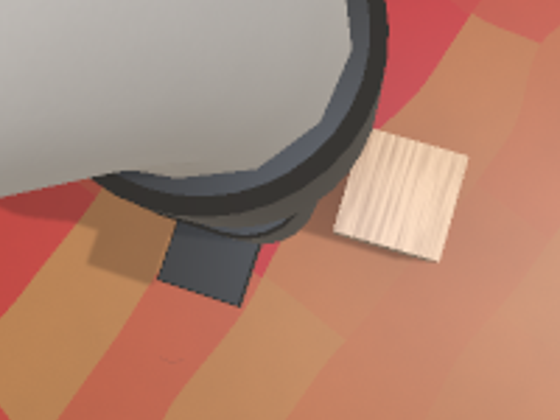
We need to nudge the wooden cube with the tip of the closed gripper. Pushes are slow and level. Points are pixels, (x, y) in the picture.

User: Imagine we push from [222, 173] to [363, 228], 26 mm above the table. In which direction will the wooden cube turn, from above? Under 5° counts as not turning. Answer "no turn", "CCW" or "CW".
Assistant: CCW
